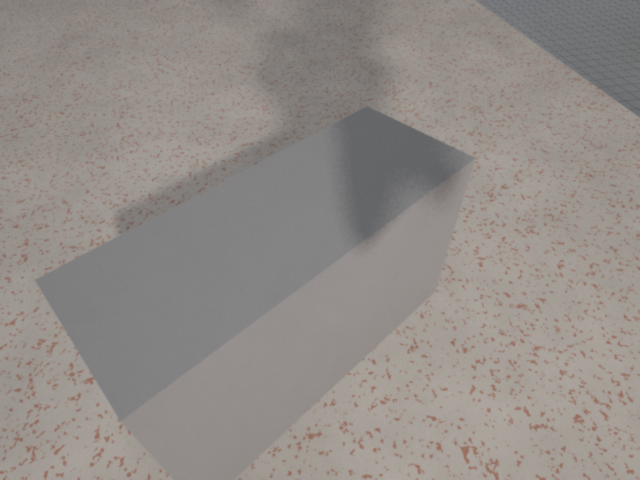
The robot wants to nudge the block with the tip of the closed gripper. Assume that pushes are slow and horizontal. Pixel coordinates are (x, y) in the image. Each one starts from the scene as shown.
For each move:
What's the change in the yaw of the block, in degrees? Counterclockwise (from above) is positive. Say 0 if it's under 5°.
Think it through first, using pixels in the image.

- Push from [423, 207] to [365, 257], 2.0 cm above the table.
Center of mass: [292, 287]
The line of the push goes through the center of mass.
That leaves almost no lever to turn it.
Answer: 0

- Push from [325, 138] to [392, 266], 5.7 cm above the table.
Center of mass: [292, 287]
Looking along the push, its line passes 3.6 cm left of the center of mass.
Pushing on the left turns it clockwise.
Answer: -39

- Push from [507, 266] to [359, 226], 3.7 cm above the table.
Center of mass: [292, 287]
Looking along the push, its line passes 4.8 cm right of the center of mass.
Pushing on the right turns it counterclockwise.
Answer: 24
